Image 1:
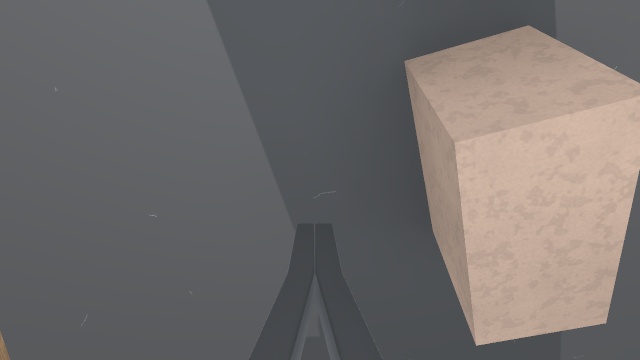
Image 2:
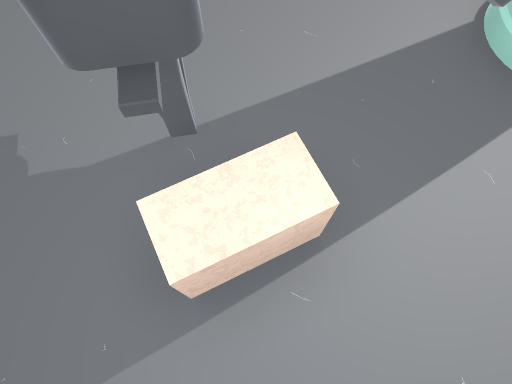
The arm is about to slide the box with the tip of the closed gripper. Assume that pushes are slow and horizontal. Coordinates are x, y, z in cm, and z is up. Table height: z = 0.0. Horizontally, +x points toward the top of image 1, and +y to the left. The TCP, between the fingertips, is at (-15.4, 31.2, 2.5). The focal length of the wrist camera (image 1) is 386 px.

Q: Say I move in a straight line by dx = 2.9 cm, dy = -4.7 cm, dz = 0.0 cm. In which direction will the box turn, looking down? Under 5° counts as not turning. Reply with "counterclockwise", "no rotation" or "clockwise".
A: clockwise

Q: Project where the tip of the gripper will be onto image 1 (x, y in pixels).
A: (473, 165)

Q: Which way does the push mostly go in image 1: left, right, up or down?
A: right

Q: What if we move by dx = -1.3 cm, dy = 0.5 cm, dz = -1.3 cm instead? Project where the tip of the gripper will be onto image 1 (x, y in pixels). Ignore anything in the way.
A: (301, 241)
